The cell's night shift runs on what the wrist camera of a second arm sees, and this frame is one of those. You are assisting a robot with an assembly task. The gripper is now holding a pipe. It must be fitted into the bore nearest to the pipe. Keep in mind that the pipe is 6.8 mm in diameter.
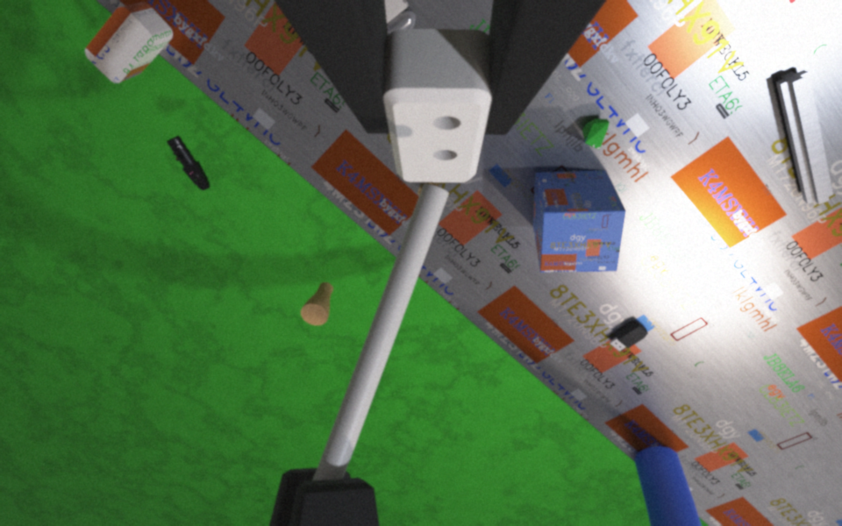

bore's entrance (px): (446, 123)
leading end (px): (436, 189)
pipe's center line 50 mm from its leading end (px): (366, 375)
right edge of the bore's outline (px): (461, 123)
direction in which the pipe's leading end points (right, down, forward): [0.35, -0.94, 0.07]
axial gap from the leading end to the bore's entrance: 16.2 mm
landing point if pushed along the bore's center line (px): (437, 130)
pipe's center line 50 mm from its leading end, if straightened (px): (433, 390)
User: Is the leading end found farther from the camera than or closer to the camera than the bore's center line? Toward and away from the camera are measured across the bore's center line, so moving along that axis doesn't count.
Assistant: farther
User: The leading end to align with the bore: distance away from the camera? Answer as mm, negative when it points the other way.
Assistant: -4.1
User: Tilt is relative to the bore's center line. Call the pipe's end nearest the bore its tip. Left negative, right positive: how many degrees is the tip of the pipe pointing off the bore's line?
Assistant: 19°
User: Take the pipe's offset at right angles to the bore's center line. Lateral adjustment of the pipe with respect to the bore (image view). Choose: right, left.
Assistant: Right
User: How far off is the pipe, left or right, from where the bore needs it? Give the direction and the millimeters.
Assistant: 2.5 mm left
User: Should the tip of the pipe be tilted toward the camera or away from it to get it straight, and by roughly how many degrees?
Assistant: Away from the camera, 8°
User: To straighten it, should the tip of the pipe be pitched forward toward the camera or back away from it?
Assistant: The tip should be pitched back away from the camera.
